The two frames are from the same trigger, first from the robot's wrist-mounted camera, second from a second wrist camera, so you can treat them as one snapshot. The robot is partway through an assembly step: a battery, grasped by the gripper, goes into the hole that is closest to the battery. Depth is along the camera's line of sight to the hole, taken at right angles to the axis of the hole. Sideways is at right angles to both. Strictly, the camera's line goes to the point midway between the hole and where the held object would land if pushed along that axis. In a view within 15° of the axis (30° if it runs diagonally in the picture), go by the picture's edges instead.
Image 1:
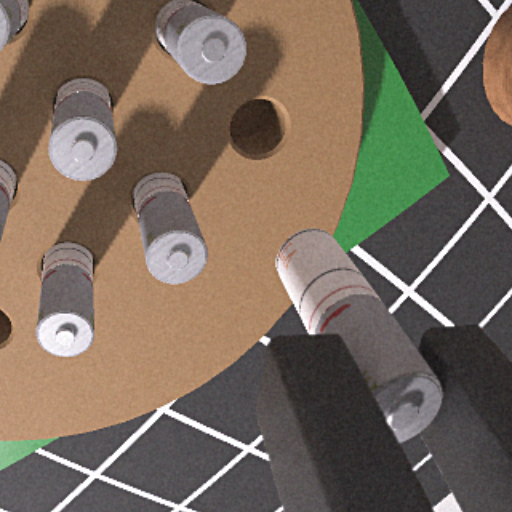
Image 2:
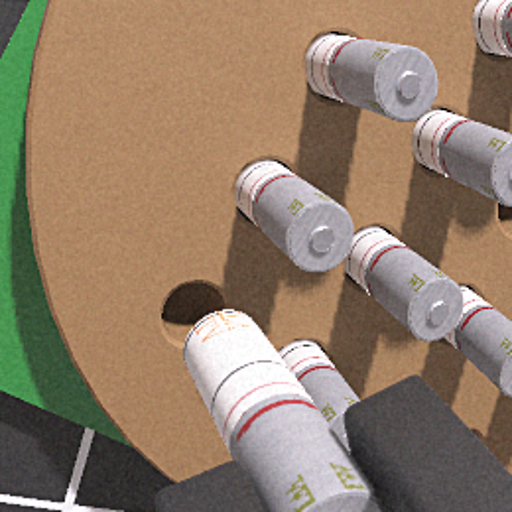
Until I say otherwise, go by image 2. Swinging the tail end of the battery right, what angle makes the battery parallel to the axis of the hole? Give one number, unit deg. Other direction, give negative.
-2
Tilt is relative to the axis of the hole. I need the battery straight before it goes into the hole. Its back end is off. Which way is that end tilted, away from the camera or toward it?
Away from the camera.
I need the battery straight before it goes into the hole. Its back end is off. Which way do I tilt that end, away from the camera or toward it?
Toward the camera.
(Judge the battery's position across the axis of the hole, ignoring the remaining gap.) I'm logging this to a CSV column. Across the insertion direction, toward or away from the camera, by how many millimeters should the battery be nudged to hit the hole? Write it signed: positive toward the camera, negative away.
-15
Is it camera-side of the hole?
Yes.
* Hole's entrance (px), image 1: (259, 128)
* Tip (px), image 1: (307, 258)
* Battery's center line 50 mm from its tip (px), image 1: (401, 412)
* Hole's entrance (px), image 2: (195, 315)
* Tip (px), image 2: (221, 346)
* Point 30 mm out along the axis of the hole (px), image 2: (226, 375)
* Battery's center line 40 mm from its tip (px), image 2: (306, 487)
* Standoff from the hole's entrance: 44 mm
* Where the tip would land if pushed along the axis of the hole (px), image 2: (173, 260)
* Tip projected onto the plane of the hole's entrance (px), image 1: (255, 180)
